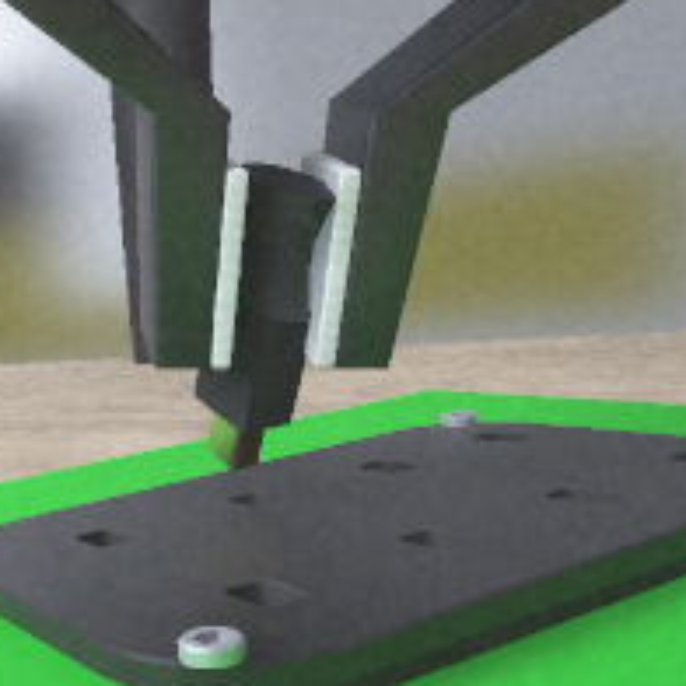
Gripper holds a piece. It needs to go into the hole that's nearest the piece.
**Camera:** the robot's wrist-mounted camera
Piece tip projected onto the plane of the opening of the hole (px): (235, 504)
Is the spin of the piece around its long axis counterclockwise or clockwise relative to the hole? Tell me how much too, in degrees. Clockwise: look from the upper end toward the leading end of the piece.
Can't tell exactly from this view: somewhere between 21.0° clockwise and 11.0° counterclockwise. A closer look or another angle would help.
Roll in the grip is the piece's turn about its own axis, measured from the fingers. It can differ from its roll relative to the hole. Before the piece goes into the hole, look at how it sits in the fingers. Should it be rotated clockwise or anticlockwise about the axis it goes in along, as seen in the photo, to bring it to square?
It should be rotated clockwise.
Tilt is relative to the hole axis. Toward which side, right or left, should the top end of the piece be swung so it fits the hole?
left
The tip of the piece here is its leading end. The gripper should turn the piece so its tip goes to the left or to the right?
So the tip goes to the right.
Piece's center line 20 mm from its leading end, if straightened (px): (220, 295)
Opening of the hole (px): (257, 499)
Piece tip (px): (231, 455)
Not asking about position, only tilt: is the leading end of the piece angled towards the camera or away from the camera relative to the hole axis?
Away
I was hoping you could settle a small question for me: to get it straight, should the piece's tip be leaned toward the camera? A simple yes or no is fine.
Yes
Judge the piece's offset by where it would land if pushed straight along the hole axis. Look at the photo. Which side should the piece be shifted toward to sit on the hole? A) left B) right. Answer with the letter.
B
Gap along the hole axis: 6.5 mm
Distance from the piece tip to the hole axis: 3.6 mm
